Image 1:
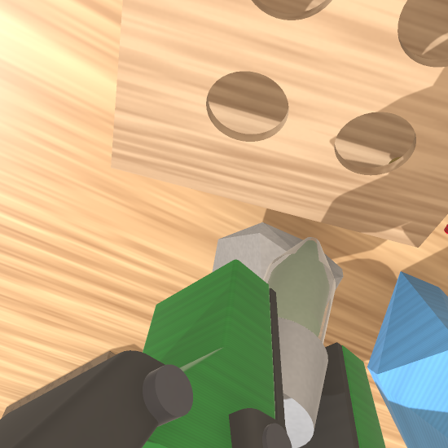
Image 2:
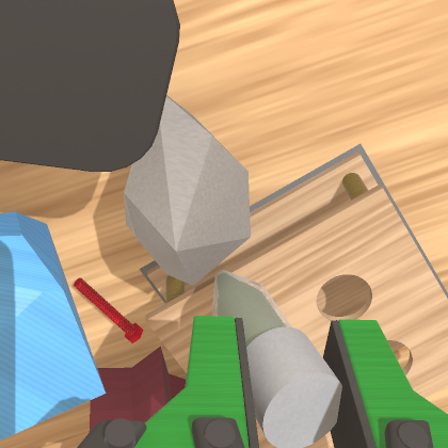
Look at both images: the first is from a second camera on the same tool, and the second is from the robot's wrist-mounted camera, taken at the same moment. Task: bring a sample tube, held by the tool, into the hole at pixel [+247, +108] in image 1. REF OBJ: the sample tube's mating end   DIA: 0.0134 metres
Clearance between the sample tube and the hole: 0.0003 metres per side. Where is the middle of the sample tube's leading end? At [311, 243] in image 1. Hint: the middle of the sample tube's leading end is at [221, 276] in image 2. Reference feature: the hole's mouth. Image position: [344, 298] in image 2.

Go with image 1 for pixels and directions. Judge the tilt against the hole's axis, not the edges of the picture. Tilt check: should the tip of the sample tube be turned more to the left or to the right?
left
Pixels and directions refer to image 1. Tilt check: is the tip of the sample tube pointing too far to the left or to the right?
right
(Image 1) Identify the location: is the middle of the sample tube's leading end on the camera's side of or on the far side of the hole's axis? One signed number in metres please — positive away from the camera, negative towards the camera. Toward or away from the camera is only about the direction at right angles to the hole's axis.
0.0293
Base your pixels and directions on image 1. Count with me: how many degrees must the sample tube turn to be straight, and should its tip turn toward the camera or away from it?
11 degrees, toward the camera.
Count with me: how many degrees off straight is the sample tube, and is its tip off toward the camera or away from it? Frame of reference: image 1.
11 degrees, away from the camera.
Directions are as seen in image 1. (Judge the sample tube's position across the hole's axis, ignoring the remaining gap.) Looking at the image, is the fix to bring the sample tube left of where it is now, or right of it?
The fix is to bring it left.
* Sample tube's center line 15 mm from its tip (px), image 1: [297, 292]
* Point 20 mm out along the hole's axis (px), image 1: [233, 191]
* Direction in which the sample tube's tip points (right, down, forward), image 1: [0.27, -0.60, 0.75]
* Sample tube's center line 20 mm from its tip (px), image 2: [255, 331]
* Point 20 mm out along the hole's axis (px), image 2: [368, 357]
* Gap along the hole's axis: 0.0037 m
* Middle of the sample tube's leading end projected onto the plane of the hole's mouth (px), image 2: [220, 266]
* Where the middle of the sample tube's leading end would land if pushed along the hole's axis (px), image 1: [312, 229]
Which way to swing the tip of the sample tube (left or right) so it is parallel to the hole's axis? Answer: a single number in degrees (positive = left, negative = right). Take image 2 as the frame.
-15
